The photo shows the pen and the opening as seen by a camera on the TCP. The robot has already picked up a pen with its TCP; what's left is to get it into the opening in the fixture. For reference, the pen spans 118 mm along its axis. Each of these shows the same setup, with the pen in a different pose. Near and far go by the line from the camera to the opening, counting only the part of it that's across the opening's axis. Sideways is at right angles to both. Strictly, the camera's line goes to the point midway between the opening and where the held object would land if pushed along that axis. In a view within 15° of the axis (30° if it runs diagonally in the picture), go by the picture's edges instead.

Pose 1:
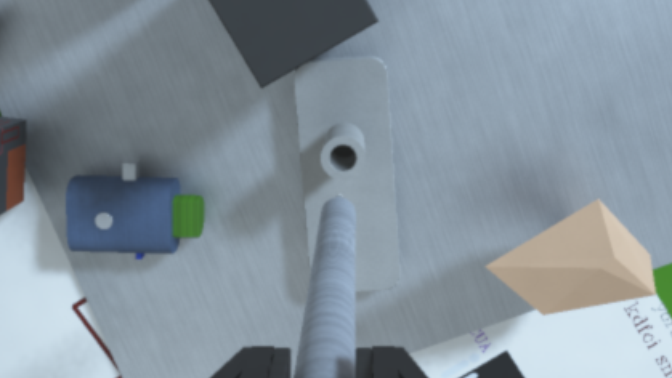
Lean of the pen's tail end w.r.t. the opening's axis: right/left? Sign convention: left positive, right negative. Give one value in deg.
0
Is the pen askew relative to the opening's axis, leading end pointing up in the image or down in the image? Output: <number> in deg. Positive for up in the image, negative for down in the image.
0
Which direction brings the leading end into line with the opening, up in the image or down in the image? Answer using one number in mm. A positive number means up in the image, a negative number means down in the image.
0.0
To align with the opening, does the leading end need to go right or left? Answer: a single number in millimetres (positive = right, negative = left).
0.0
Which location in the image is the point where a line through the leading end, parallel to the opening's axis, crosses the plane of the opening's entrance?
(342, 158)
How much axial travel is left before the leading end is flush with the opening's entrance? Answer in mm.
Unclear from nearly end-on: probably 28 to 53 mm. A side view would help.

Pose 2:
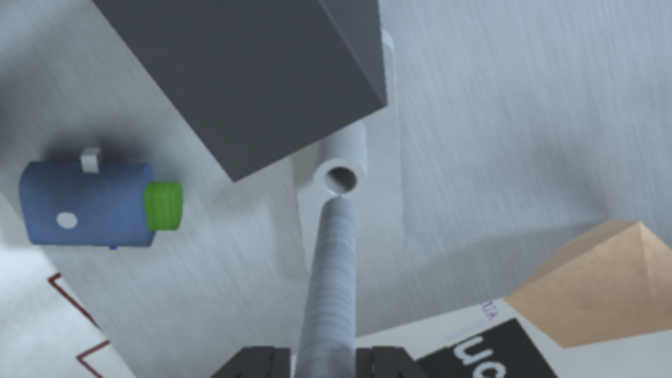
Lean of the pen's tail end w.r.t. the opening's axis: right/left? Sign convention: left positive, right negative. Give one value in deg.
+1
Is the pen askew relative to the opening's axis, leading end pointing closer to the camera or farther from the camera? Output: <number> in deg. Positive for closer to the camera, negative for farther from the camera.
-19
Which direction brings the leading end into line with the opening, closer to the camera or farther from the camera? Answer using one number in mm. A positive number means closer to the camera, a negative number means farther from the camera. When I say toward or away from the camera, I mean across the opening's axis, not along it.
-0.1
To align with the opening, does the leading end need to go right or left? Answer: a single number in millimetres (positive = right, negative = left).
0.0
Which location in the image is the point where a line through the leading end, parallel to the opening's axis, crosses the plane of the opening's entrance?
(340, 181)
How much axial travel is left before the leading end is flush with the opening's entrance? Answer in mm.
7.1 mm

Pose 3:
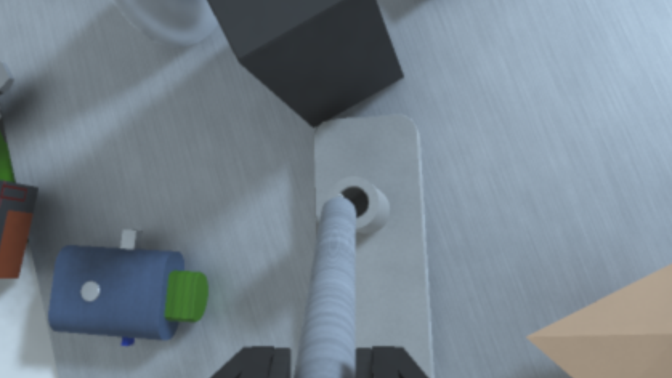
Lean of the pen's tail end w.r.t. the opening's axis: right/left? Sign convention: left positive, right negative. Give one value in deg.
-9
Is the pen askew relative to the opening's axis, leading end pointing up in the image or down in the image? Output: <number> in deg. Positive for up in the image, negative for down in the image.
+21
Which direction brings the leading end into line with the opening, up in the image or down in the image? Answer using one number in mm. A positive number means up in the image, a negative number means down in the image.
-0.9
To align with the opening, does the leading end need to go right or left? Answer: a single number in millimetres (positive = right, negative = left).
+1.7
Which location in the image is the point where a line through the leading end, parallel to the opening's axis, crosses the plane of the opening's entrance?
(346, 199)
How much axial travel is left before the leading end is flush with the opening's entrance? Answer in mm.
Unclear from nearly end-on: probably 0 to 16 mm. A side view would help.

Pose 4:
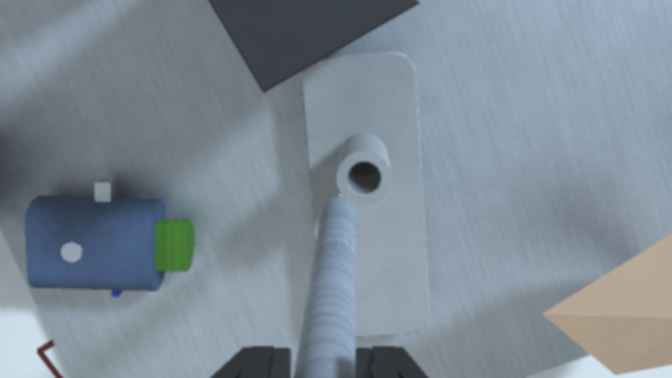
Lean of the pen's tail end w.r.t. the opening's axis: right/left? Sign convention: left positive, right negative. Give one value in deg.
0
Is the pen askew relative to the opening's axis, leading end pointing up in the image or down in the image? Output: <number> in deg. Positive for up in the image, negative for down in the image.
0
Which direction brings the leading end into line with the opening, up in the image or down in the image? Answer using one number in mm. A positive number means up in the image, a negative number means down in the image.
+4.7
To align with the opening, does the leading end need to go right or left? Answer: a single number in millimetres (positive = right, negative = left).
+6.5
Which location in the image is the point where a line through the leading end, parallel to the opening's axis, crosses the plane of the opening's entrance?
(339, 195)
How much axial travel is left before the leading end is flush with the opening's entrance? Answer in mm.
Unclear from nearly end-on: probably 0 to 5 mm. A side view would help.

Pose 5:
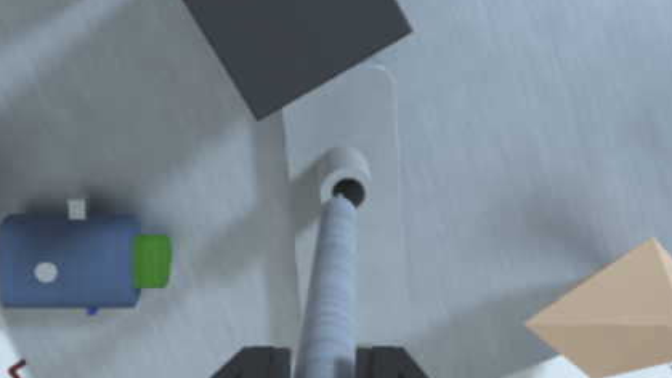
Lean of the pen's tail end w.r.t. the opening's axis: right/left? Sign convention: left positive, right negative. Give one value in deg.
+4
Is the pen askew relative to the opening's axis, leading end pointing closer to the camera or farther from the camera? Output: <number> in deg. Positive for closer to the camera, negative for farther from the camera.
-2
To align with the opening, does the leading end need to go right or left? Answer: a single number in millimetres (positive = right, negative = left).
+2.2
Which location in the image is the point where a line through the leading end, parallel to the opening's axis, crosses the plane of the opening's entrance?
(339, 195)
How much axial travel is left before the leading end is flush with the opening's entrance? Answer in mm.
0.2 mm

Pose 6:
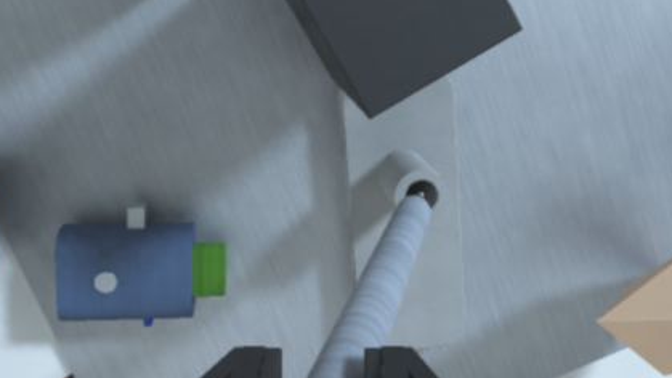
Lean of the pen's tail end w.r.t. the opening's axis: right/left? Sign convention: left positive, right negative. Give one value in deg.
+19
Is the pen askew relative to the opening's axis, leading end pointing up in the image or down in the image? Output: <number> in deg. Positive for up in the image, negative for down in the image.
+1
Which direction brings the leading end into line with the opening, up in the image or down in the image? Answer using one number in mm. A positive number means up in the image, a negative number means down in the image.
-1.4
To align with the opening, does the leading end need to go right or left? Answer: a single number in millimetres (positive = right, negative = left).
+0.7
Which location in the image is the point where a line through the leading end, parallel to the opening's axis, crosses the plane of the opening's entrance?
(419, 191)
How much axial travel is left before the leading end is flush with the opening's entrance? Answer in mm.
2.9 mm

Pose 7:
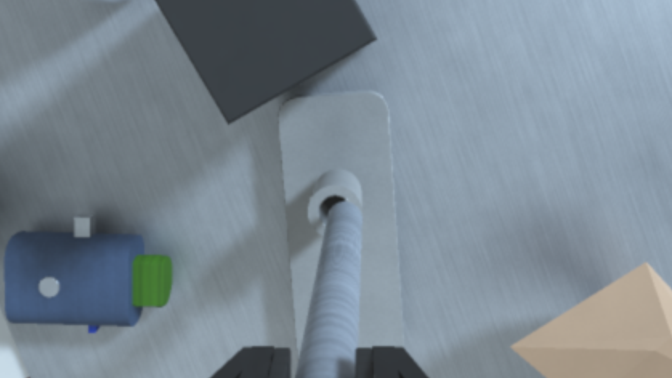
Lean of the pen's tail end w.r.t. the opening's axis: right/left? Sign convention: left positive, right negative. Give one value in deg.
+1
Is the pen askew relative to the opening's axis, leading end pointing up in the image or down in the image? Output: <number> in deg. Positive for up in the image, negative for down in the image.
+3
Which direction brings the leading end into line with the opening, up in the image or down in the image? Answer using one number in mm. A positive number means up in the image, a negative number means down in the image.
-3.7
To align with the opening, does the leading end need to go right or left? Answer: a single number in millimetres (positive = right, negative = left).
-3.4
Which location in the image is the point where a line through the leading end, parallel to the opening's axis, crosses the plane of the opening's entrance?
(347, 198)
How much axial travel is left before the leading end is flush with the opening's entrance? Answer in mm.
Unclear from nearly end-on: probably 0 to 8 mm. A side view would help.

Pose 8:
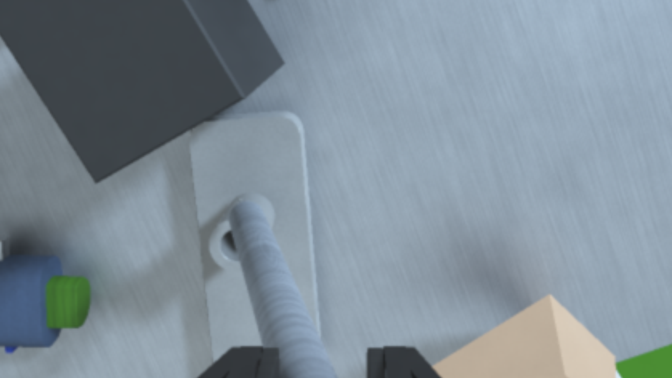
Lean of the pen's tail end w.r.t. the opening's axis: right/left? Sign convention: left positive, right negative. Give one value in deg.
-12
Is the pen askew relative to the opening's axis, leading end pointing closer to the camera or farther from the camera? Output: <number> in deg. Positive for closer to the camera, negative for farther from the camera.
-7
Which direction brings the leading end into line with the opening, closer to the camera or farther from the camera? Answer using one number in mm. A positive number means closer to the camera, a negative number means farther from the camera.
-12.8
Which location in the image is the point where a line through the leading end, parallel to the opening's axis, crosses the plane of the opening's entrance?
(241, 197)
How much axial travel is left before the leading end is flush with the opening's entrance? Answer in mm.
2.9 mm
